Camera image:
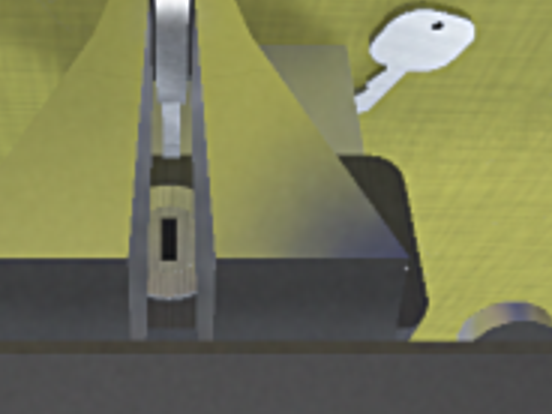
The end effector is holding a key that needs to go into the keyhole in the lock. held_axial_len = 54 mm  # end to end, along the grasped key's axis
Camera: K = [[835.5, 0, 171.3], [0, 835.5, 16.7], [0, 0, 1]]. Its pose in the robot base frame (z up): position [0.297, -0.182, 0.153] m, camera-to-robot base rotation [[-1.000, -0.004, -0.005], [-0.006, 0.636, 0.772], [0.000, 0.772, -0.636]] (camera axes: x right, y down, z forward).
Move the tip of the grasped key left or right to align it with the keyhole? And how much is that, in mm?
Left, 0.5 mm
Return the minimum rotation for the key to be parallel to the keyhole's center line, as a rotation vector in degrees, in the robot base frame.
[0, 0, 0]
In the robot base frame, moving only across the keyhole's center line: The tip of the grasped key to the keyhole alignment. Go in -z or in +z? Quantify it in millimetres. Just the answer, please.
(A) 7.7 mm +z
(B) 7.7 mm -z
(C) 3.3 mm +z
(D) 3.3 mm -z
D
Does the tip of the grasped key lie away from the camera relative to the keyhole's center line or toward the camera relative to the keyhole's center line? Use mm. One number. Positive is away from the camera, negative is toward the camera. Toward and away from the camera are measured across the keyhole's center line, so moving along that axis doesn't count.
-3.3
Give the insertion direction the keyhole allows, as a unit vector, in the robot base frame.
[-0.01, 1.00, 0.00]
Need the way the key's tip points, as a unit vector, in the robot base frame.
[-0.01, 1.00, 0.00]
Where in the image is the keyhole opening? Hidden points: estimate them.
(169, 238)
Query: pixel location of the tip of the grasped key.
(171, 149)
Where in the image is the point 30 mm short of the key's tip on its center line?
(171, 38)
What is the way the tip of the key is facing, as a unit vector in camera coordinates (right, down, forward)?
[0.00, 0.64, 0.77]
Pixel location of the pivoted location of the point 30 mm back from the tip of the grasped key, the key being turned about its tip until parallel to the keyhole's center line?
(171, 38)
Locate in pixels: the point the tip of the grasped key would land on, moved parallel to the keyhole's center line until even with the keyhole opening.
(171, 253)
